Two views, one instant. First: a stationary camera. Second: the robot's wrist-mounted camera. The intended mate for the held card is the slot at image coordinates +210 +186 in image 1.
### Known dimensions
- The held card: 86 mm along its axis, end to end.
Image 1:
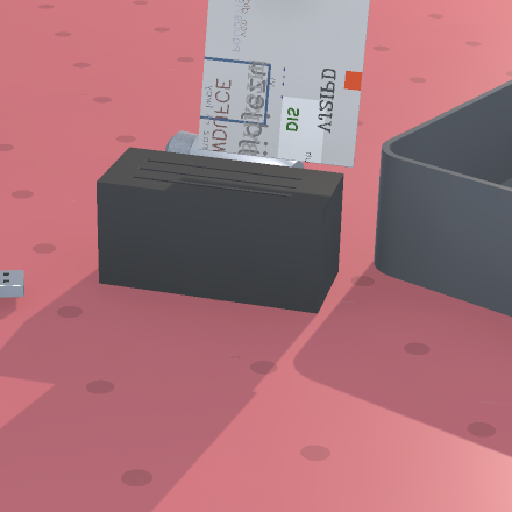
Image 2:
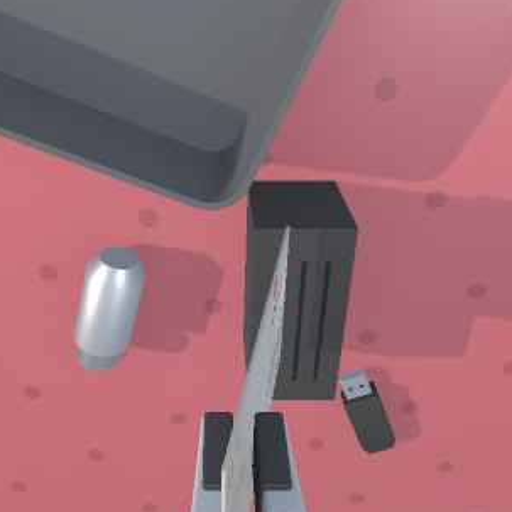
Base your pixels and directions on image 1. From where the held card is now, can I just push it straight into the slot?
No. Tilt the held card's rear end 3° left and 14° towards the camera, pivoting on its leading end. Move the held card 21.4 mm left and 10.5 mm towards the camera. Then guide it straight in.
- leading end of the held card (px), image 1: (274, 158)
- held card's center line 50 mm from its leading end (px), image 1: (287, 7)
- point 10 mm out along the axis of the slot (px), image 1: (210, 157)
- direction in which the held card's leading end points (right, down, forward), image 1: [-0.09, 0.97, 0.23]
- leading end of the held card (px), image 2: (283, 296)
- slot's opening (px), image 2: (321, 326)
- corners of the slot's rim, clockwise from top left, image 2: (326, 264), (330, 264), (317, 380), (313, 380)
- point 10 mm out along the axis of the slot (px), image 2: (326, 345)
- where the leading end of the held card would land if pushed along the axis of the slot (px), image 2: (281, 284)
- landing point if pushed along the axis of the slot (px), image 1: (274, 176)
